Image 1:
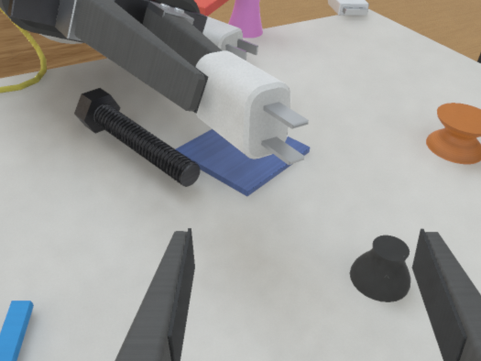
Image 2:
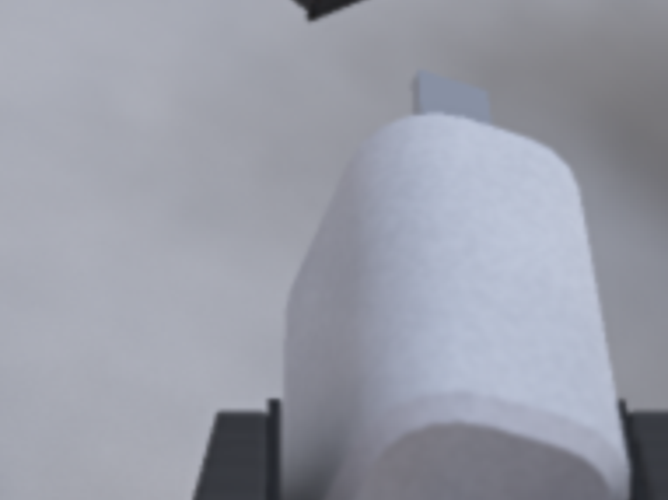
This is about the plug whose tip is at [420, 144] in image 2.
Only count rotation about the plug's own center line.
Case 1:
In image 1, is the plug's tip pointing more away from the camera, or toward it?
toward

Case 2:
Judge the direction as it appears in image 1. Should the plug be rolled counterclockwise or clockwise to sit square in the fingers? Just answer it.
clockwise

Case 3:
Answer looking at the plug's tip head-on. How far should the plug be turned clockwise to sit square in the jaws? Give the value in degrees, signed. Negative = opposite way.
20
